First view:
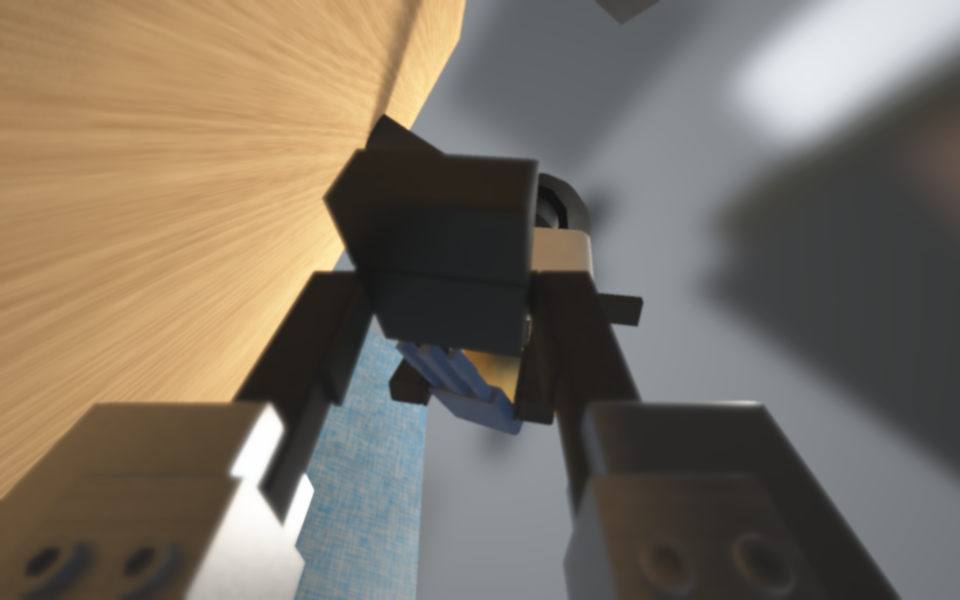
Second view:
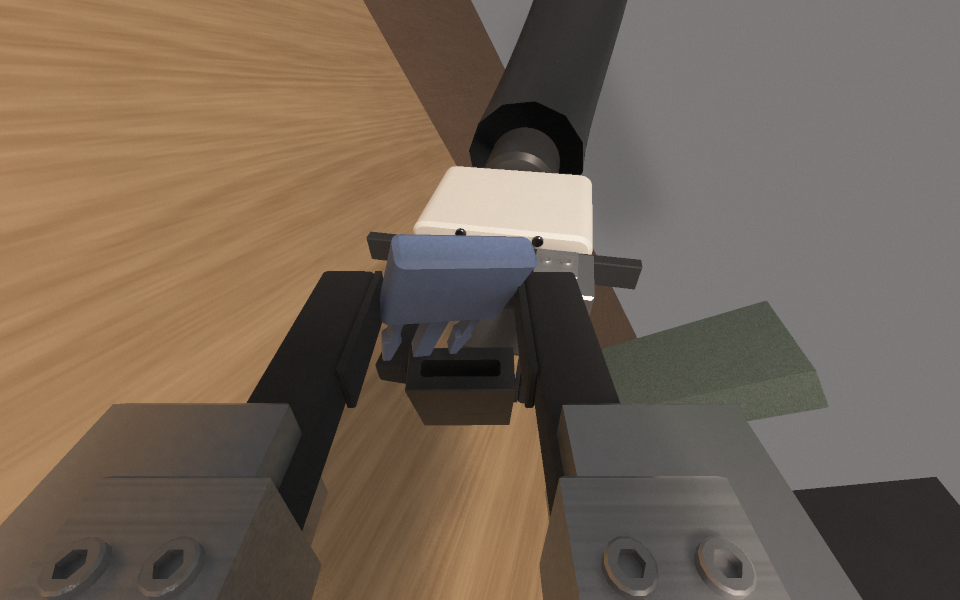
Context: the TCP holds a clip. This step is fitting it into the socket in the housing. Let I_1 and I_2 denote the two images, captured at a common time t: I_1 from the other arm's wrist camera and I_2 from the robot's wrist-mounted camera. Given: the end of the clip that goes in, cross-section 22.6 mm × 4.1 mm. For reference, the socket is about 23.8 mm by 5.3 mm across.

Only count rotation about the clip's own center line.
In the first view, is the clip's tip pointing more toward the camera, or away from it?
Toward
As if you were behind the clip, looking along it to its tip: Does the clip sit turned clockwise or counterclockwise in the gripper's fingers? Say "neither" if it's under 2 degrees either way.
Counterclockwise
